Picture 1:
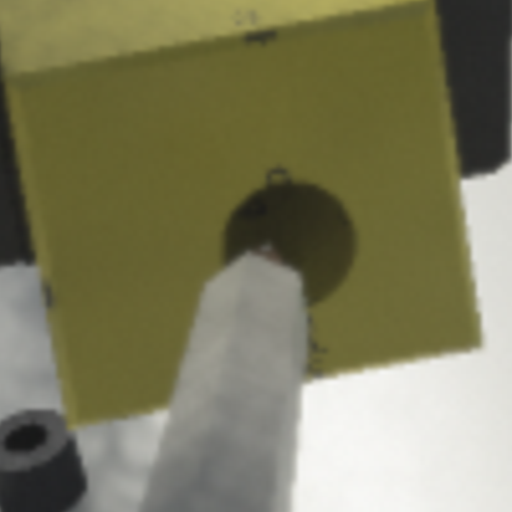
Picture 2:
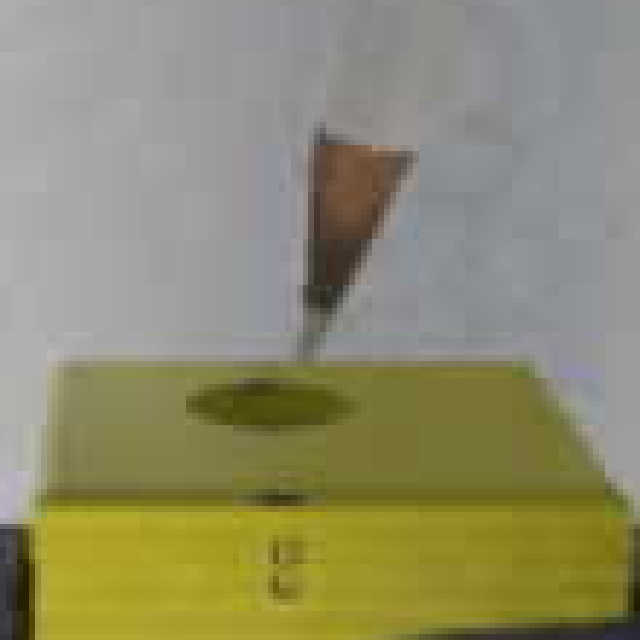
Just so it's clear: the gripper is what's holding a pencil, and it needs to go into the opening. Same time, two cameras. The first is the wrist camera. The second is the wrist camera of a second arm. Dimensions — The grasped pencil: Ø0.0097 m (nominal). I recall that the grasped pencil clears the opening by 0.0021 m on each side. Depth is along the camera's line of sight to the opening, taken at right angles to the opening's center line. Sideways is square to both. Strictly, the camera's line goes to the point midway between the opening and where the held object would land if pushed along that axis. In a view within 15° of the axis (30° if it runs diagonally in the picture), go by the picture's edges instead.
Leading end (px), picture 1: [267, 248]
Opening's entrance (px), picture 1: [289, 246]
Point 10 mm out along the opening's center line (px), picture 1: [308, 285]
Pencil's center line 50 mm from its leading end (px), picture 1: [234, 427]
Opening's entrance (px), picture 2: [269, 404]
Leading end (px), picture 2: [305, 360]
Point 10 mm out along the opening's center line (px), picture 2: [272, 287]
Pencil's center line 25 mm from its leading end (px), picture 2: [385, 64]
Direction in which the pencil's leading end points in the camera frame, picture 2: [-0.20, 0.84, 0.51]
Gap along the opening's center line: 4 mm
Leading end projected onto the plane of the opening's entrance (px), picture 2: [303, 411]
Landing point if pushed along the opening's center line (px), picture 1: [259, 232]
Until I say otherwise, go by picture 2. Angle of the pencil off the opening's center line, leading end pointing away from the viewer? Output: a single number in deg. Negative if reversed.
+8.4
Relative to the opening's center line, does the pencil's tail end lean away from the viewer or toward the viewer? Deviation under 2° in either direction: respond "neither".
Toward
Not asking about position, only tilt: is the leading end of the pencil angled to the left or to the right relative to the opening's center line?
Left
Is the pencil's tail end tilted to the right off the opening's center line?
Yes
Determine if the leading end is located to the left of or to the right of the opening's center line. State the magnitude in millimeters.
Right, 3 mm
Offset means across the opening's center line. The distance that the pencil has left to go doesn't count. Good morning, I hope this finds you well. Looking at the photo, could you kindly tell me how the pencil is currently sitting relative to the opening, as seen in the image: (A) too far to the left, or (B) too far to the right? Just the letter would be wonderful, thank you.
B
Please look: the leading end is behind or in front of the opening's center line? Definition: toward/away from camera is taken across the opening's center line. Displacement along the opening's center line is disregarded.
In front
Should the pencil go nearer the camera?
No
